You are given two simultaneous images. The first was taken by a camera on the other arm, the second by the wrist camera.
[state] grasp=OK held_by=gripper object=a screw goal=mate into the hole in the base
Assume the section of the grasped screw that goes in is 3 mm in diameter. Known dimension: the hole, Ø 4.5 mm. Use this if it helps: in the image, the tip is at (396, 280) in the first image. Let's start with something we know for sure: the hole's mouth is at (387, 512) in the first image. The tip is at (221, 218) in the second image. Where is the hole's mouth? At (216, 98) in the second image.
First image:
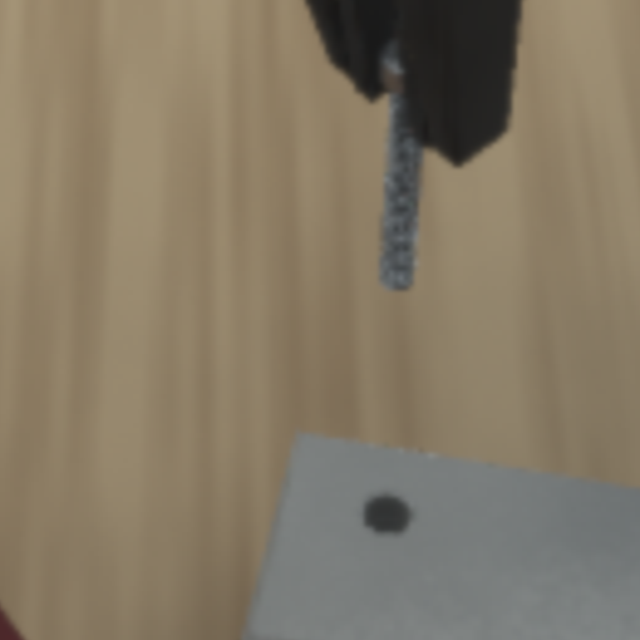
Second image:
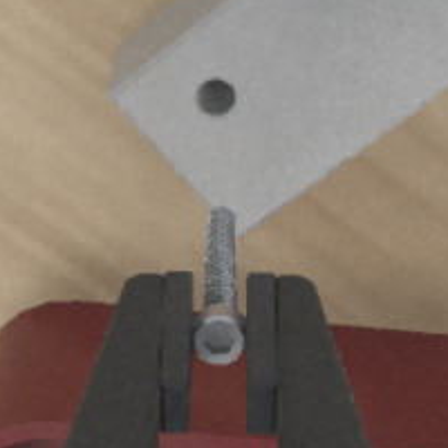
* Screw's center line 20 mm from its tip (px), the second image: (219, 313)
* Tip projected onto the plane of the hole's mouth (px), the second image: (223, 105)
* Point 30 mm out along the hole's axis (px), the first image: (397, 276)
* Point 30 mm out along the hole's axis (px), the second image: (213, 207)
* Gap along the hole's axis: 31 mm
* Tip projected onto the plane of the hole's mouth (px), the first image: (386, 522)
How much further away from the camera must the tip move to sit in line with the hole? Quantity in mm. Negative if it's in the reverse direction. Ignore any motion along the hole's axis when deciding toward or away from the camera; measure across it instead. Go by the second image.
-1
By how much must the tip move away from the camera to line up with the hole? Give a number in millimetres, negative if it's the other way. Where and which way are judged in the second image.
-1
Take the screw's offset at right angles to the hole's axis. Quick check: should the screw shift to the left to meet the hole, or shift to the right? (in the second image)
It should shift to the left.
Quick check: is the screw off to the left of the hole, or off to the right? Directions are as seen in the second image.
It's off to the right.
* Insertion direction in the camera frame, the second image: [-0.01, -0.49, 0.87]
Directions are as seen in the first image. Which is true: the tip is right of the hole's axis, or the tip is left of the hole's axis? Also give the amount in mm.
0 mm
